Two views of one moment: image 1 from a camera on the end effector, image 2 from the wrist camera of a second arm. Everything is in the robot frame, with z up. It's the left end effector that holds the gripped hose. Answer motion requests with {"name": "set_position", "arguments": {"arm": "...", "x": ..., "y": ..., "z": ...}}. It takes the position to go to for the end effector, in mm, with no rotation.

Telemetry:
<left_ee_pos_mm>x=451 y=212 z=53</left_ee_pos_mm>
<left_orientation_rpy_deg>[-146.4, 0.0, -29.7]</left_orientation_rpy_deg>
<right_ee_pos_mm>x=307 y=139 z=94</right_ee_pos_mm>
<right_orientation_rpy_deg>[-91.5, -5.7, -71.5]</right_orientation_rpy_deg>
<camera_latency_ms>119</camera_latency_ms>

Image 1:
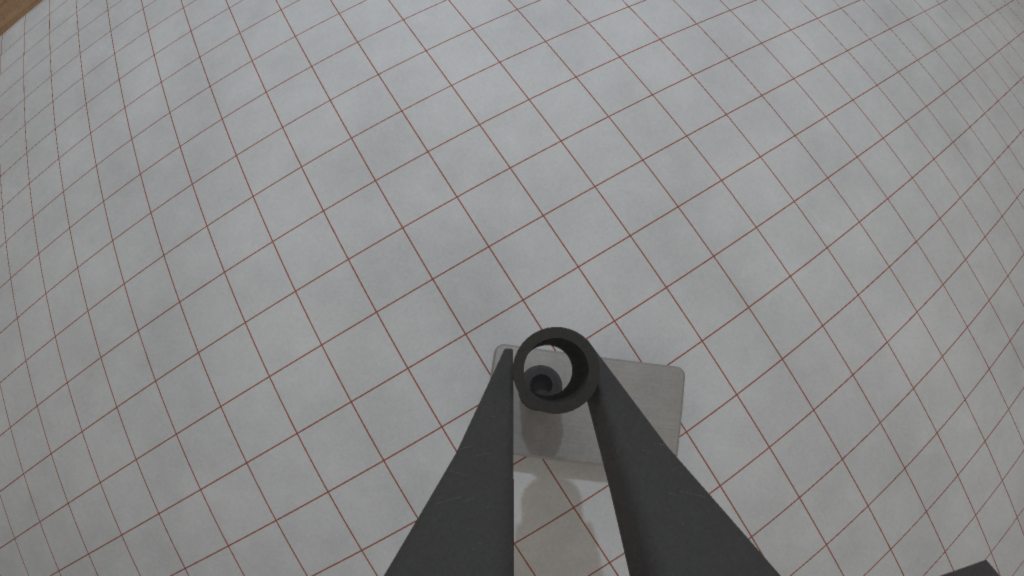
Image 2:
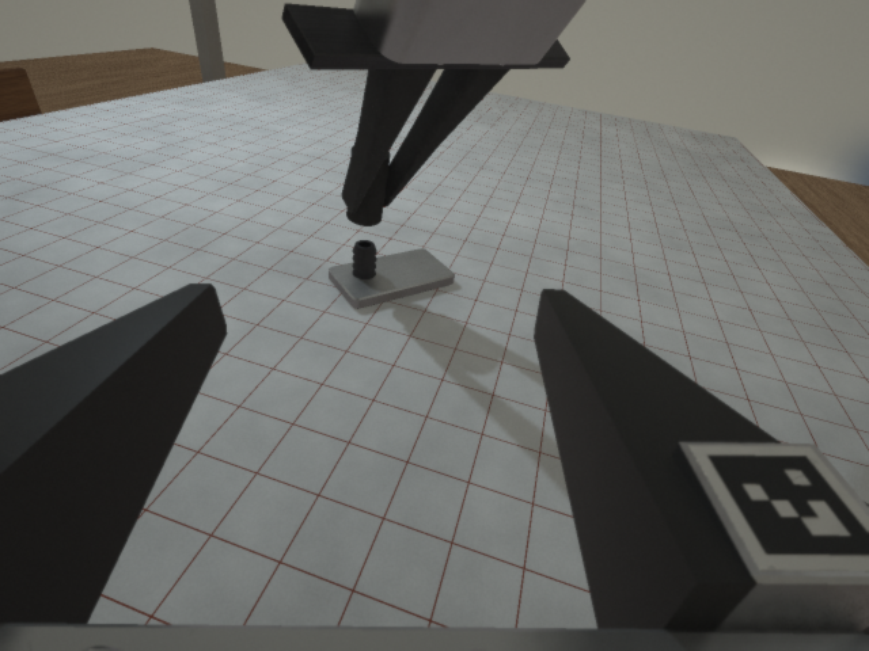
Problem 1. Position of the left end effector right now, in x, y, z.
x=451 y=212 z=53

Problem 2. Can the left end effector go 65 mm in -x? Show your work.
Now at x=451 y=212 z=53
Move by x=-65 y=0 z=0
x: 451 - 65 = 386
y: 212 + 0 = 212
z: 53 + 0 = 53
Answer: {"name": "set_position", "arguments": {"arm": "left", "x": 386, "y": 212, "z": 53}}
